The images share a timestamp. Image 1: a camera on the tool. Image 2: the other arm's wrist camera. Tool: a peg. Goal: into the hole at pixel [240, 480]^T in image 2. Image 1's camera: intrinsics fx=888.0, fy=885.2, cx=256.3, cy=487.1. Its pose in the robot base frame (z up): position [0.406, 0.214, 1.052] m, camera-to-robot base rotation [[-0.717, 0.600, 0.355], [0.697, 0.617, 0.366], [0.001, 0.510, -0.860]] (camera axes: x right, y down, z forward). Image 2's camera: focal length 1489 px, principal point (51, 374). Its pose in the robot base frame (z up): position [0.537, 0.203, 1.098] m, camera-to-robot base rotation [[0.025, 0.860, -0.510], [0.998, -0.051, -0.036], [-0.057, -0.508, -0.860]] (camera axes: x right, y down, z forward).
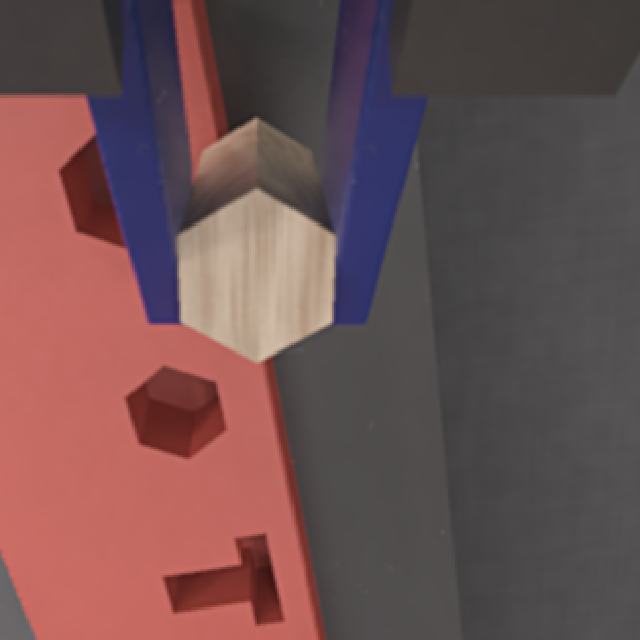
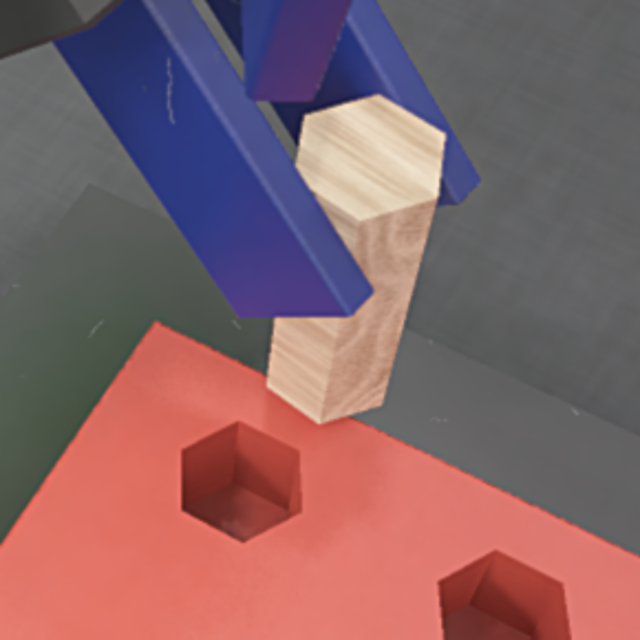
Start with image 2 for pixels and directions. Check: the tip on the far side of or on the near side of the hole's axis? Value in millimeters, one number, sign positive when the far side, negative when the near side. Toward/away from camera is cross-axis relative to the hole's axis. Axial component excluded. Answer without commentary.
+19.5
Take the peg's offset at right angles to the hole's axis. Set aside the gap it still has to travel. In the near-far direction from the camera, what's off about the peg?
It's too far from the camera.
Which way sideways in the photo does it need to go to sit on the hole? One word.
left
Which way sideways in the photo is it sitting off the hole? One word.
right
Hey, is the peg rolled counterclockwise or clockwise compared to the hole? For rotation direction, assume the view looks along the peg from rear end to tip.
clockwise
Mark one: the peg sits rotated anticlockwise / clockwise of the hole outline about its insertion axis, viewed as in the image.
clockwise
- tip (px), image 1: (256, 184)
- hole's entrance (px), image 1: (118, 191)
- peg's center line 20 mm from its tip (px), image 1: (256, 215)
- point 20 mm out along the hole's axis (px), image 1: (99, 223)
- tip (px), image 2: (328, 367)
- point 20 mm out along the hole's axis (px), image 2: (249, 411)
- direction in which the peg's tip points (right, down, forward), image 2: [0.06, 0.51, 0.86]
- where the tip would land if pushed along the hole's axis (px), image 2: (326, 374)
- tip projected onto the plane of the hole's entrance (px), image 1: (256, 181)
